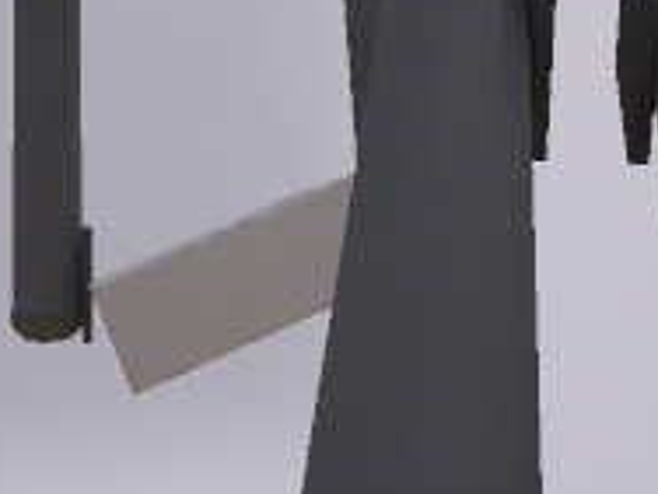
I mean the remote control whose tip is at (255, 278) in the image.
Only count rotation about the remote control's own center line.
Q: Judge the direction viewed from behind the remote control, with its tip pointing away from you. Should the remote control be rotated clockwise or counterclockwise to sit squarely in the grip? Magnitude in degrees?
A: 21° counterclockwise
